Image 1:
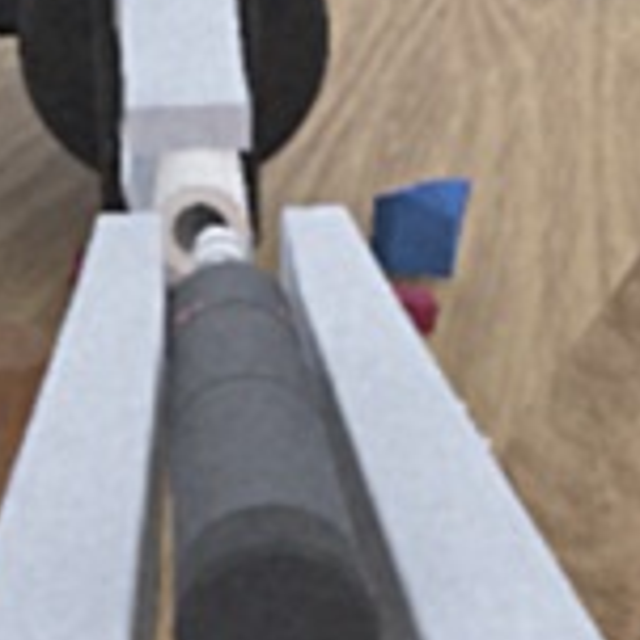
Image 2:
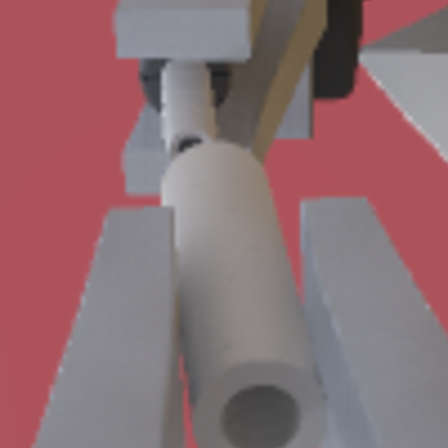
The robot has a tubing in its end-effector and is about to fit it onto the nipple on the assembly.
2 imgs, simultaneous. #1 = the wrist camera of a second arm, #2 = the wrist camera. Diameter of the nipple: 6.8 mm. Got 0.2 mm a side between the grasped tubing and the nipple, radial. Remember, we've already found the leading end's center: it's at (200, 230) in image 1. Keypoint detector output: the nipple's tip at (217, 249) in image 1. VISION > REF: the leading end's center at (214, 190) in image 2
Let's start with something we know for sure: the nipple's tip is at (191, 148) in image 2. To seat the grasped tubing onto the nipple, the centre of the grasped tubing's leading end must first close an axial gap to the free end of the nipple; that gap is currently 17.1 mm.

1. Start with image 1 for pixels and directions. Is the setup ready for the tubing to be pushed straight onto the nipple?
Not yet. Swing the tubing's back end 3 degrees nearer to the camera, pivoting on its leading end. Move the tubing 1.8 mm to the right and 2.0 mm nearer to the camera. Then guide it straight on.
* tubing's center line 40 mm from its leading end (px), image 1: (198, 172)
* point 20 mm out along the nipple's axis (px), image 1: (211, 207)
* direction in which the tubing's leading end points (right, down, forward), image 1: [-0.01, 0.26, -0.97]
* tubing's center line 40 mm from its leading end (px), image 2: (250, 366)
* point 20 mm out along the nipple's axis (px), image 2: (196, 214)
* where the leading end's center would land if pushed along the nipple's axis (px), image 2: (208, 136)
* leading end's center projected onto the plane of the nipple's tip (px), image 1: (204, 268)
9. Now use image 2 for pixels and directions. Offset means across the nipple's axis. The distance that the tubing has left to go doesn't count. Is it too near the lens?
Yes
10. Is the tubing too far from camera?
No
